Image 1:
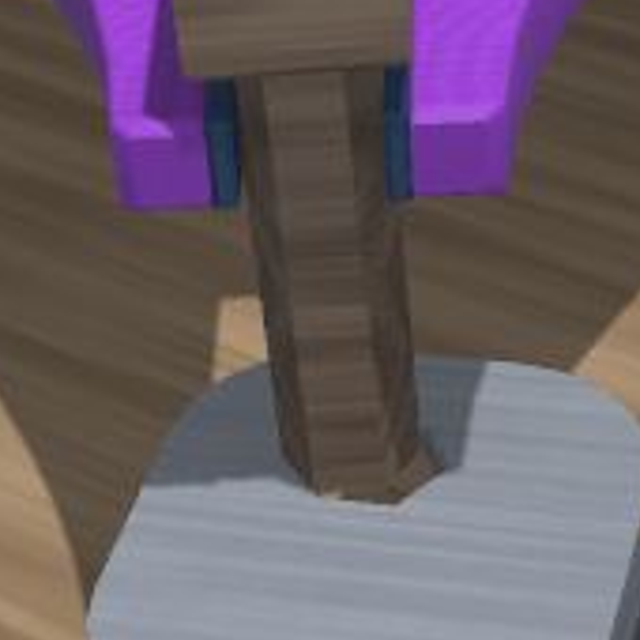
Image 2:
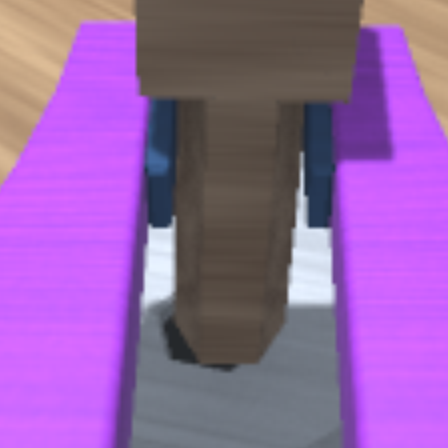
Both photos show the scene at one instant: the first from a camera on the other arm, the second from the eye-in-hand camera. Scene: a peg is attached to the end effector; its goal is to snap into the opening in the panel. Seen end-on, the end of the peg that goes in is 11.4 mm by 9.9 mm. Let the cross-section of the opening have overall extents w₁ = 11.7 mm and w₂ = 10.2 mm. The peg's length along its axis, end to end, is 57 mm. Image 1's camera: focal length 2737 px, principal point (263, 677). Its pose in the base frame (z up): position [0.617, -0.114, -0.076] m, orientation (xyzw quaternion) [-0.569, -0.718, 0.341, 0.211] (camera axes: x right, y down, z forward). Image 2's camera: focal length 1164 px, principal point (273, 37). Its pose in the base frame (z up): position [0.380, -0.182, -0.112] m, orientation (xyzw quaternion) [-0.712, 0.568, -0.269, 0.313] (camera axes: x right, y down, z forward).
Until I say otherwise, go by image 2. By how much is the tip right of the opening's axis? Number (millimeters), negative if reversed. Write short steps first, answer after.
Tip at (229, 322), opening at (213, 320)
Gap along the axis ≈ 0.3 mm
Pushed straight in, it lands at (229, 324)
Its miss has a component of 16.6 px right
Scale that way ≈ 9.68 px/mm
Offset = 16.6 / 9.68 = 1.7 mm
=> 1.7
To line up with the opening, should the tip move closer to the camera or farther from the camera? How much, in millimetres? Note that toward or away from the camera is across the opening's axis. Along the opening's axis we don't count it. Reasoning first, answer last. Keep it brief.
Image 2: tip at (229, 322), opening at (213, 320)
Image 1: tip at (351, 452), opening at (373, 458)
Let g be the gap along the axis, d the offset away from image 2's camera, and s the offset to the right in image 2
s ≈ 1.7 mm
In image 2 it looks -0.2 mm out along the axis: 0.58 g + 0.82 d - 0.01 s = -0.2
In image 1 it looks 0.6 mm out along the axis: 0.78 g - 0.62 d + 0.02 s = 0.6
Solving: g = 0.4 mm, d = -0.5 mm
=> Farther, 0.5 mm
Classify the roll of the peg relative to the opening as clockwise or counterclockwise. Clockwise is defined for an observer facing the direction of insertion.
Counterclockwise
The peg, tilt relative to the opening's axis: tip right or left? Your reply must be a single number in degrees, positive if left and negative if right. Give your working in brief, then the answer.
Tip at (229, 322)
30 mm back along its center line: (240, 117)
If it were straight, that would be at (230, 116)
The difference has a component of 9.4 px right
At about 11.61 px/mm, that's 9.4 / 11.61 = 0.8 mm
Its top leans asin(0.8 / 30) = 2° that way, so its tip points left
=> 2
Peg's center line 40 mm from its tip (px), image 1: (301, 11)
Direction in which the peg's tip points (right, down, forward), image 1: [0.11, 0.73, 0.67]
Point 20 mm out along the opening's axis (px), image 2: (211, 192)
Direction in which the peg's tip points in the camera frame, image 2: [-0.05, 0.75, 0.66]
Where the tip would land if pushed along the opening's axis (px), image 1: (351, 455)
